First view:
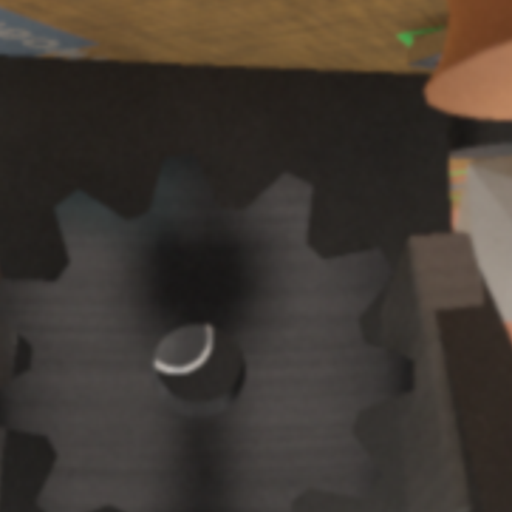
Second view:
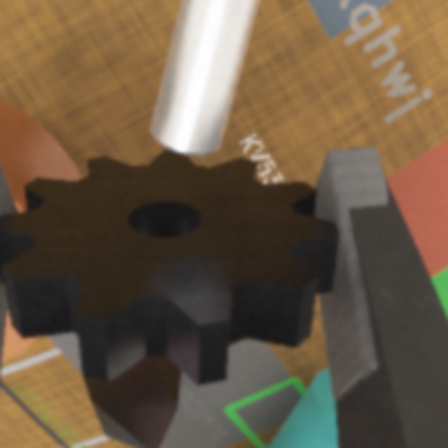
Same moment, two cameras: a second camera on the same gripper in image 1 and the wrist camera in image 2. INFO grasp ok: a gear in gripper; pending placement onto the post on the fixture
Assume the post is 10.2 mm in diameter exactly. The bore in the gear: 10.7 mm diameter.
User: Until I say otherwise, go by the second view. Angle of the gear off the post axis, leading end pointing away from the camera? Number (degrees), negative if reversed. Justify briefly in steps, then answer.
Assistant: Leading end at (165, 218)
10 mm back along its center line: (165, 274)
If it were straight, that would be at (149, 273)
The difference has a component of 1.4 px further from the camera
At about 3.57 px/mm, that's 1.4 / 3.57 = 0.4 mm
Its back end leans asin(0.4 / 10) = 2° that way, so its leading end points nearer to the camera
Answer: -2

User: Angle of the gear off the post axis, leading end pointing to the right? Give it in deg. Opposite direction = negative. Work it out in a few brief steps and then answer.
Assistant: Leading end at (165, 218)
10 mm back along its center line: (165, 274)
If it were straight, that would be at (149, 273)
The difference has a component of 15.7 px to the right
At about 6.66 px/mm, that's 15.7 / 6.66 = 2.4 mm
Its back end leans asin(2.4 / 10) = 14° that way, so its leading end points to the left
Answer: -14

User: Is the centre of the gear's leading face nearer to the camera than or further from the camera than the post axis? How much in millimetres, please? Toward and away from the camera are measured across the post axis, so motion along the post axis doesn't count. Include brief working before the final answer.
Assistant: The second view: leading end at (165, 218), post at (183, 142)
The first view: leading end at (198, 361), post at (178, 338)
Let g be the gap along the axis, d the offset away from the second view's camera, and s the offset to the right in the second view
s ≈ 0.3 mm
In the second view it looks 11.5 mm out along the axis: 0.93 g - 0.37 d = 11.5
In the first view it looks 1.7 mm across the axis (down is positive): -0.84 d + 0.54 s = 1.7
Solving: g = 11.6 mm, d = -1.8 mm
Answer: nearer, 1.8 mm

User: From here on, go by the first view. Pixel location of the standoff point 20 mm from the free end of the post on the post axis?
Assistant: (215, 354)

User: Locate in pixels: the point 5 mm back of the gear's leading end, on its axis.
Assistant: (198, 366)

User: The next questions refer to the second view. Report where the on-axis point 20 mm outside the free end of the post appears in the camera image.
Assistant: (152, 257)

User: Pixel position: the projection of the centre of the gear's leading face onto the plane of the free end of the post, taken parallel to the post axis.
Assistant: (184, 147)

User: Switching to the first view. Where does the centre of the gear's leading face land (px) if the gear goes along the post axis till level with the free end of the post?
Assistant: (178, 350)

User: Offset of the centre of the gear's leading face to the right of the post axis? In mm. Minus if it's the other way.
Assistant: 0.0
